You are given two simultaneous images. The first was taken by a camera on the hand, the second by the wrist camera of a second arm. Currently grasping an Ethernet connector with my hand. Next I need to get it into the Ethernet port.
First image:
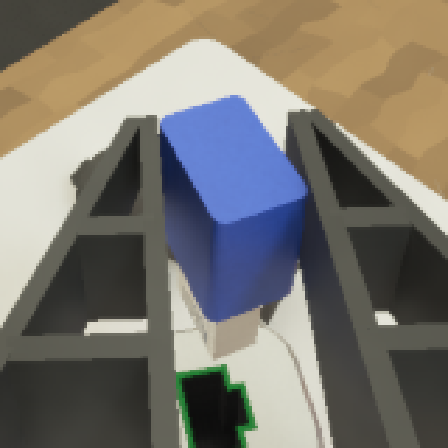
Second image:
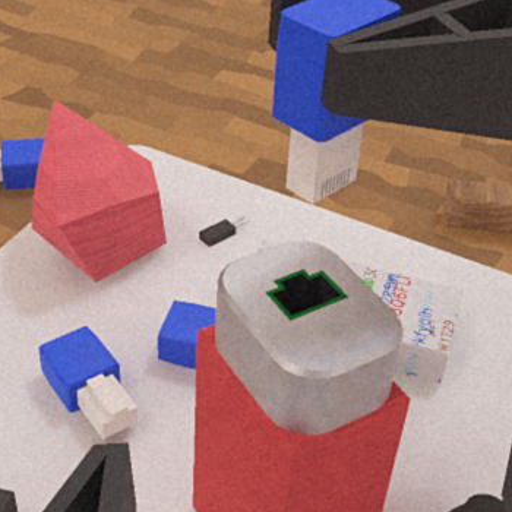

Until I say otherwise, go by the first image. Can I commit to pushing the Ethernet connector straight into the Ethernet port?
No. Turn the Ethernet connector 12 degrees clockwise, as seen from its upper end. Then guide it straight in.

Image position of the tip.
(215, 316)

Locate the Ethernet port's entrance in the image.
(209, 412)

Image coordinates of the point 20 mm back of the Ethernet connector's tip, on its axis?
(223, 229)

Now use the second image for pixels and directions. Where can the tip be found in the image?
(320, 184)

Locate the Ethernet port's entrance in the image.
(306, 294)

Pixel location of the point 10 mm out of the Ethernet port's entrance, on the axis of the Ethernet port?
(311, 257)

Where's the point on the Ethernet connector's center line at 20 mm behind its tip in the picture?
(332, 88)

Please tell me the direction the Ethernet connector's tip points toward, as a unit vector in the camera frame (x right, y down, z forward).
[-0.01, 0.78, 0.62]

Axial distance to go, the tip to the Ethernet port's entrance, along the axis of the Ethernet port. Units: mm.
27.7 mm

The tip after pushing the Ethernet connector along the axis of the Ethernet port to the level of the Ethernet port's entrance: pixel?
(306, 294)

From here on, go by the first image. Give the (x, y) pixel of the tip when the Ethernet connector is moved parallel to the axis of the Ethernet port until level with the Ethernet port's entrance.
(210, 412)

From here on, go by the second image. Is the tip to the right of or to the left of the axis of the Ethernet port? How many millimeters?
0.0 mm
